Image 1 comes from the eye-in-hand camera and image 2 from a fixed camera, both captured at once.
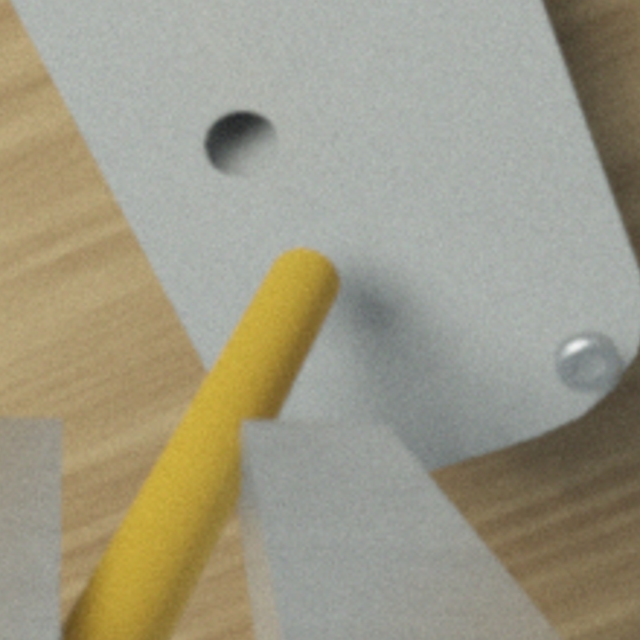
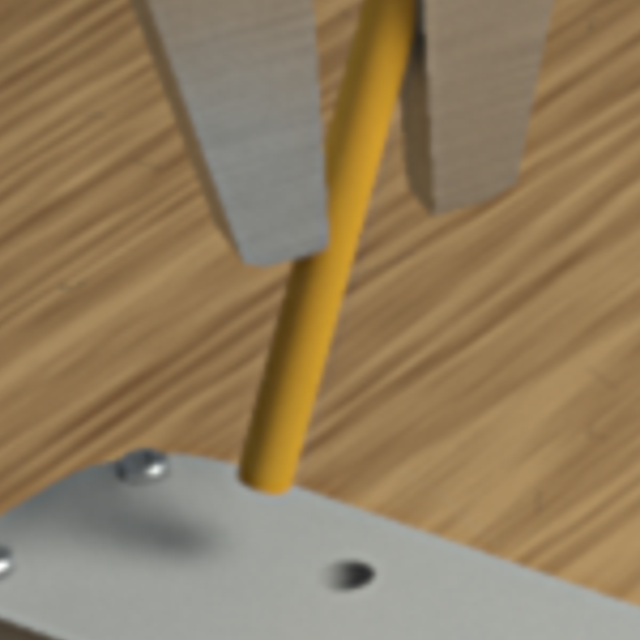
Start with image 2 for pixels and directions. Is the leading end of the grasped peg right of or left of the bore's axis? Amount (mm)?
left, 6.2 mm

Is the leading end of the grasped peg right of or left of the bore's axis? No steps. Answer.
left

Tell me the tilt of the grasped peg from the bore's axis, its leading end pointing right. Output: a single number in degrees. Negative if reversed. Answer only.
-17

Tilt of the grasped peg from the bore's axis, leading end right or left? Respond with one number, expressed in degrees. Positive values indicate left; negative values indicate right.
17

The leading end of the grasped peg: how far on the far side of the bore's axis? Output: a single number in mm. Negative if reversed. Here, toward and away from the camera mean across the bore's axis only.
4.1

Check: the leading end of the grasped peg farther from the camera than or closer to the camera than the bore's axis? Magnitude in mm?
farther, 4.1 mm
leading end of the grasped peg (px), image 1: (304, 281)
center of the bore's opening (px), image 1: (241, 144)
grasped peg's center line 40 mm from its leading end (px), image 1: (123, 619)
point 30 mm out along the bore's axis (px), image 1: (258, 399)
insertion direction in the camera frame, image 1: [0.06, -0.56, 0.83]
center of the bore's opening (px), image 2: (344, 575)
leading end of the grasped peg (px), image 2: (263, 479)
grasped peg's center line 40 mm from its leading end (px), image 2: (375, 67)
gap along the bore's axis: 7.7 mm
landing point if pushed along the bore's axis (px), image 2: (270, 557)
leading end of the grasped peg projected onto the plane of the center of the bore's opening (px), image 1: (297, 223)

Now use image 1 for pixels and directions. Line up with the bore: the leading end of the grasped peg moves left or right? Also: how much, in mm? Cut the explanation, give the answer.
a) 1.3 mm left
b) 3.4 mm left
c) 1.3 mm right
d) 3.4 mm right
b

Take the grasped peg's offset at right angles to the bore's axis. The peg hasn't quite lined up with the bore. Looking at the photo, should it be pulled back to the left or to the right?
It should be pulled back to the left.
